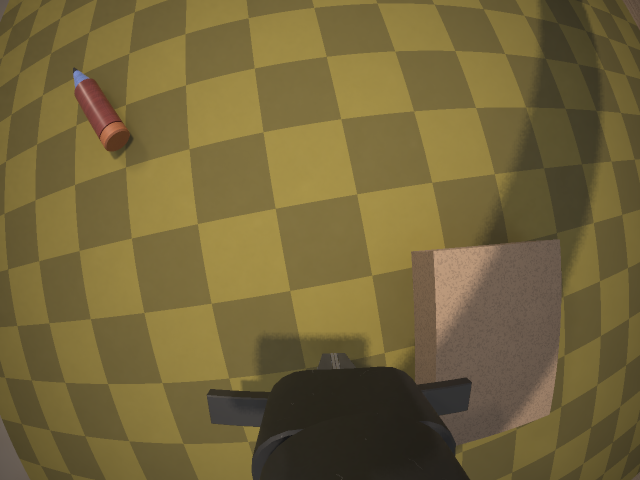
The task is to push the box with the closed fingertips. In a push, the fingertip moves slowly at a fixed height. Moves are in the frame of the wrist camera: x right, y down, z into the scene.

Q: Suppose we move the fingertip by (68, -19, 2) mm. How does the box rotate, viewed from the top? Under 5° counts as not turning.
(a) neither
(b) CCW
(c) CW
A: c
